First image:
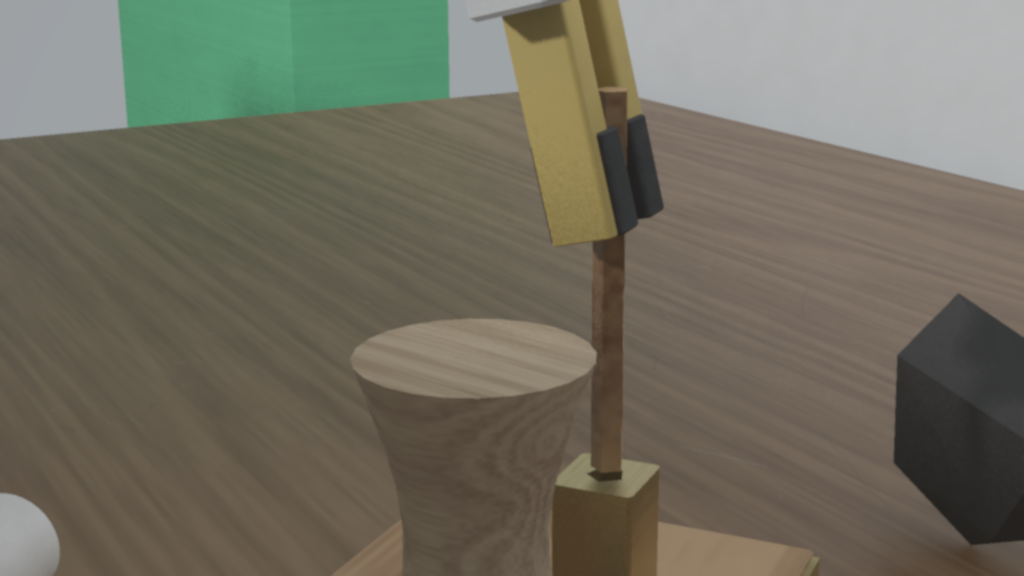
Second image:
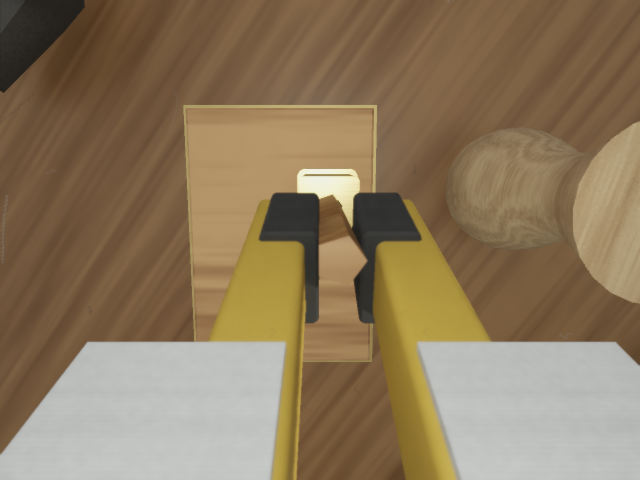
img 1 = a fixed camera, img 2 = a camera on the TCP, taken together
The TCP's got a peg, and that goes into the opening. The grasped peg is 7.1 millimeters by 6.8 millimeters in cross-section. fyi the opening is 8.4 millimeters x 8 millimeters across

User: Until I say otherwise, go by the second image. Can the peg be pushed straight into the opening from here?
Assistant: Yes. It's lined up and straight, so slide it straight in.
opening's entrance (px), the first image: [606, 474]
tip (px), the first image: [607, 466]
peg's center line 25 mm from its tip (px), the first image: [609, 358]
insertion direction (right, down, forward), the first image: [0.00, 0.96, 0.28]
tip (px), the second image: [329, 205]
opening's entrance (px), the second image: [328, 206]
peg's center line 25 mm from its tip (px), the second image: [330, 214]
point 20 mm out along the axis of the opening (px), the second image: [330, 212]
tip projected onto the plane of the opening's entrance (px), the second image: [328, 205]
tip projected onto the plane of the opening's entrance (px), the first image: [607, 474]
